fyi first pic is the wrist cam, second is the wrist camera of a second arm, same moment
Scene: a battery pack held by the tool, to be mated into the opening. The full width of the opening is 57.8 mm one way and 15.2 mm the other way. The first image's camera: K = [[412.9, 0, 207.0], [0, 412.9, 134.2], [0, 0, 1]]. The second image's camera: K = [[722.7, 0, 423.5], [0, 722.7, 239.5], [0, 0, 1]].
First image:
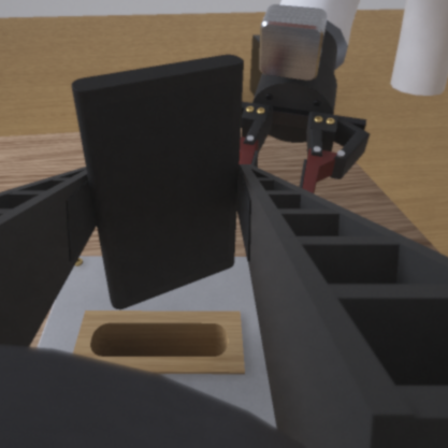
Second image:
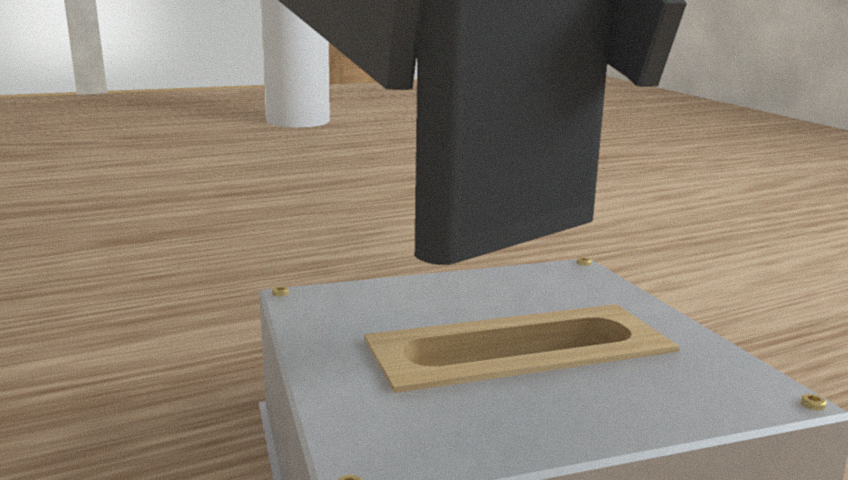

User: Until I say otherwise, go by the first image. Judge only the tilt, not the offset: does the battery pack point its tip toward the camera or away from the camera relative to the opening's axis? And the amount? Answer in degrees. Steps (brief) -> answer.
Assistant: Tip at [175, 279]
50 mm back along its center line: [169, 178]
If it were straight, that would be at [170, 179]
The difference has a component of 0.5 px away from the camera
At about 1.76 px/mm, that's 0.5 / 1.76 = 0.3 mm
Its back end leans asin(0.3 / 50) = 0° that way
Final answer: 0°
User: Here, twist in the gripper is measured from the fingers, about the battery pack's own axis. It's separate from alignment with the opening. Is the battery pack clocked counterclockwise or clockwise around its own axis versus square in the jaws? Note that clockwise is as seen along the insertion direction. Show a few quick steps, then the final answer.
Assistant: Across its tip, its midline runs from [111, 303] to [232, 257]
Square in the fingers, that would run from [110, 279] to [239, 279]
So it's rolled about 26° counterclockwise
Final answer: Counterclockwise
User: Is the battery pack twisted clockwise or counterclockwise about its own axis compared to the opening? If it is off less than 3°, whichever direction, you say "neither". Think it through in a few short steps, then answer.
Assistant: Across its tip, its midline runs from [111, 303] to [232, 257]
Matched to the opening, that would run from [110, 279] to [239, 279]
So it's rolled about 26° counterclockwise
Final answer: Counterclockwise
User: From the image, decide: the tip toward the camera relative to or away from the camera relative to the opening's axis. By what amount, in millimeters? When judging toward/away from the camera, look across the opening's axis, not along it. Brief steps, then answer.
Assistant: The first image: tip at [175, 279], opening at [159, 339]
The second image: tip at [511, 236], opening at [519, 340]
Let g be the gap along the axis, d the offset away from the first image's camera, and s the offset to the right in the first image
s ≈ 8.0 mm
In the first image it looks 20.7 mm out along the axis: 0.55 g + 0.83 d - 0.03 s = 20.7
In the second image it looks 21.9 mm out along the axis: 0.91 g - 0.34 d - 0.24 s = 21.9
Solving: g = 28.5 mm, d = 6.3 mm
Final answer: 6.3 mm away
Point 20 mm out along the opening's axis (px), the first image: [157, 308]
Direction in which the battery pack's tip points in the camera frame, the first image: [0.00, 0.86, 0.51]
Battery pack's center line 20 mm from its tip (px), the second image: [516, 144]
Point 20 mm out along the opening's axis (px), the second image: [524, 260]
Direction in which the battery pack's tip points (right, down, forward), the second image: [-0.02, 0.96, 0.30]
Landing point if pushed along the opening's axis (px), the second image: [505, 356]
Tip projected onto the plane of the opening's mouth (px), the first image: [177, 323]
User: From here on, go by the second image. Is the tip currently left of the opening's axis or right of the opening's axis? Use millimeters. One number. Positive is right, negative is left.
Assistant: -3.1
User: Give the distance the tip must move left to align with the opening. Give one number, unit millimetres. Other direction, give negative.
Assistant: -3.1
